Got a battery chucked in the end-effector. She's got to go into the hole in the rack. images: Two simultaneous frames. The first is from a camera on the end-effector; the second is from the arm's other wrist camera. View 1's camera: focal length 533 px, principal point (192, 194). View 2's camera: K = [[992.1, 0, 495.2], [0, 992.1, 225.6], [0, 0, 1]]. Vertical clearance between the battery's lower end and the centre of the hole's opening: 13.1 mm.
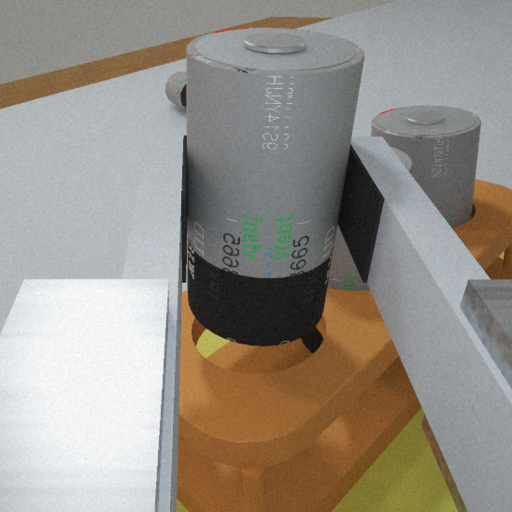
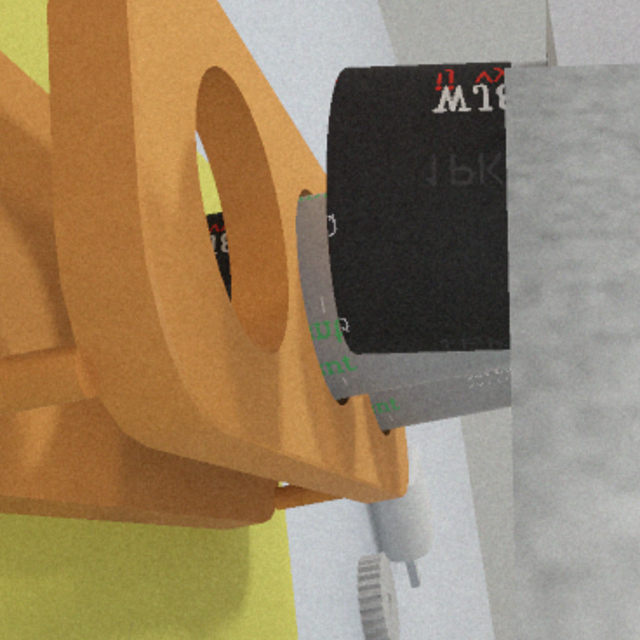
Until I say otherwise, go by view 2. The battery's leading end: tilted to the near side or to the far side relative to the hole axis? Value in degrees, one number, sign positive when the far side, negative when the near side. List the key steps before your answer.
If it were straight, the battery would be seen about 82° from end-on
It's seen about 81° from end-on
Its tail end leans 82 - 81 = 1° to the near side, so its leading end points to the far side
Answer: 1
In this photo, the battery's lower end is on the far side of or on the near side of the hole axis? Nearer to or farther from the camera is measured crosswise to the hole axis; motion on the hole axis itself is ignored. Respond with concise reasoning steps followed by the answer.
View 2: leading end at (351, 211), hole at (247, 210)
View 1: leading end at (254, 297), hole at (257, 324)
Let g be the gap along the axis, d the offset away from view 2's camera, and s the offset downward in view 2
s ≈ 2.3 mm
In view 2 it looks 11.4 mm out along the axis: 0.97 g + 0.24 d = 11.4
In view 1 it looks 0.0 mm across the axis (right is positive): 0.41 d + 0.91 s = 0.0
Solving: g = 13.0 mm, d = -5.1 mm
Answer: Near side
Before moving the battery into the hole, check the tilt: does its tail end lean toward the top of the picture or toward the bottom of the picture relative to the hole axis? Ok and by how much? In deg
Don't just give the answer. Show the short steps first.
Leading end at (351, 211)
10 mm back along its center line: (437, 208)
If it were straight, that would be at (435, 195)
The difference has a component of 13.0 px toward the bottom of the picture
At about 8.63 px/mm, that's 13.0 / 8.63 = 1.5 mm
Its tail end leans asin(1.5 / 10) = 9° that way, so its leading end points toward the top of the picture
Answer: Down, 9°
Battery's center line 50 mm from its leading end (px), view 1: (269, 102)
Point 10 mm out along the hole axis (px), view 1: (254, 293)
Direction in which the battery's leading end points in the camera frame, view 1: [0.00, 0.87, 0.50]
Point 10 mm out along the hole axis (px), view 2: (328, 195)
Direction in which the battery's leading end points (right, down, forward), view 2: [-1.00, 0.03, 0.02]
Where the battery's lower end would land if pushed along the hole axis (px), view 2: (240, 232)
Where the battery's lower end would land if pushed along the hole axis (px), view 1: (258, 339)
